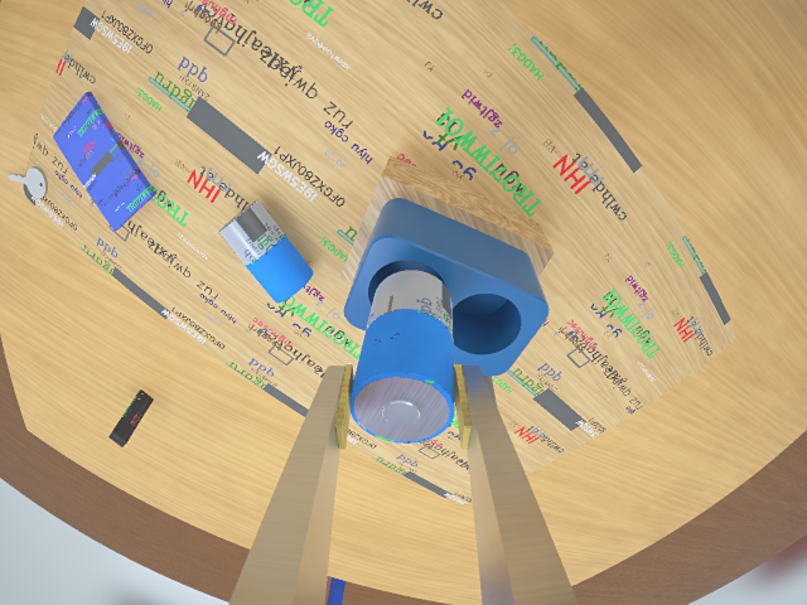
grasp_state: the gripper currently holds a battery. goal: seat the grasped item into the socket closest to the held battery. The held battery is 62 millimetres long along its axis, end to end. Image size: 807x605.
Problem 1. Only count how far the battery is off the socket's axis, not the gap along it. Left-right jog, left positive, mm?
2.7 mm

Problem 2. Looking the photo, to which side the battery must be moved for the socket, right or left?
Left

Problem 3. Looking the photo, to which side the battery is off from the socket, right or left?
Right

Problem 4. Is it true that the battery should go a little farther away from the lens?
Yes

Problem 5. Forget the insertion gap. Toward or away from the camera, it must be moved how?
Away from the camera

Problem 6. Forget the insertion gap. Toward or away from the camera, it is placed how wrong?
Too much toward the camera
